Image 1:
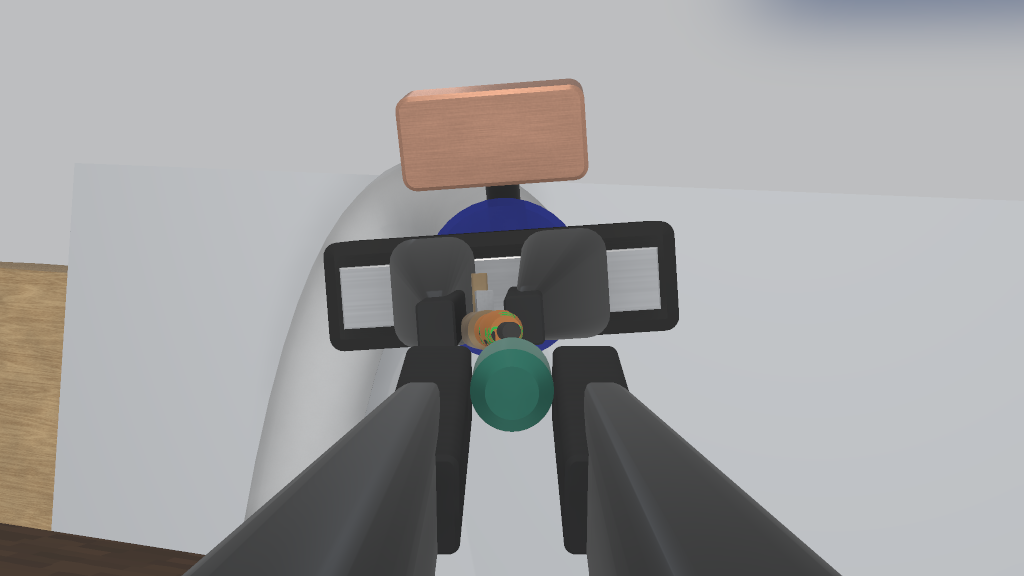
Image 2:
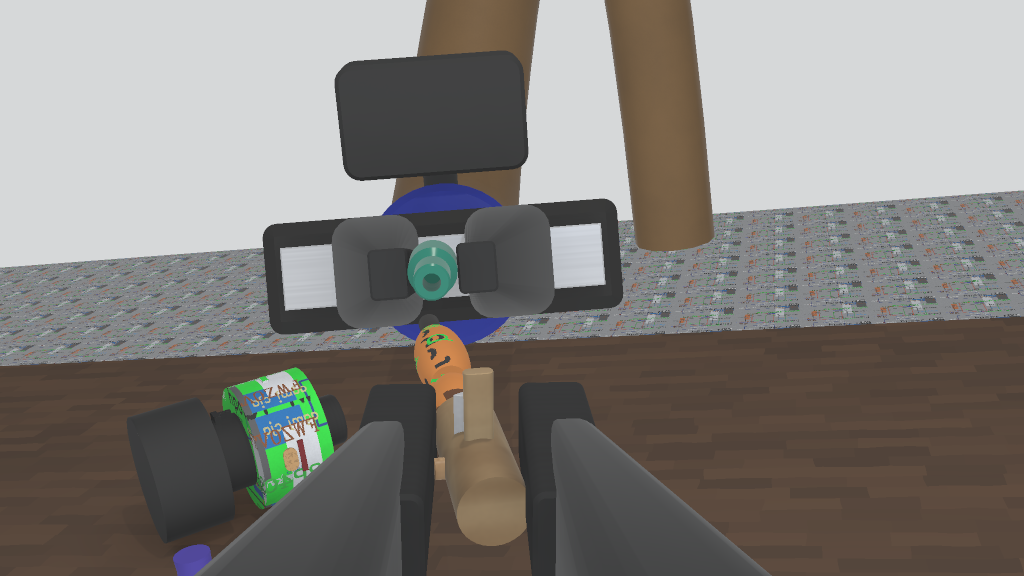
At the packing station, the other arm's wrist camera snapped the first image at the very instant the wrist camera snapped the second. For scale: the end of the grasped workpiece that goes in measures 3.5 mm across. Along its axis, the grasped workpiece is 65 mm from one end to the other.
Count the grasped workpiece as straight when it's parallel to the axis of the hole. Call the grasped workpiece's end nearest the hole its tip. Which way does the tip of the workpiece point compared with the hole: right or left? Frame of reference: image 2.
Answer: Left
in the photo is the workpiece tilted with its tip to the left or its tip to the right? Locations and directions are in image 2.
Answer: left
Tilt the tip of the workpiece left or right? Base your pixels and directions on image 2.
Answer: Right
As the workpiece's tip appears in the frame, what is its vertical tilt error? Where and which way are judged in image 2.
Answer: Tip tilted up
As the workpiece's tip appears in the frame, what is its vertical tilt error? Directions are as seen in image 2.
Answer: Tip tilted up
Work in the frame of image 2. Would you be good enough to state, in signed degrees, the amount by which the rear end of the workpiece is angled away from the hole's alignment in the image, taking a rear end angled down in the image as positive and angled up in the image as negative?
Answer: +6.5°
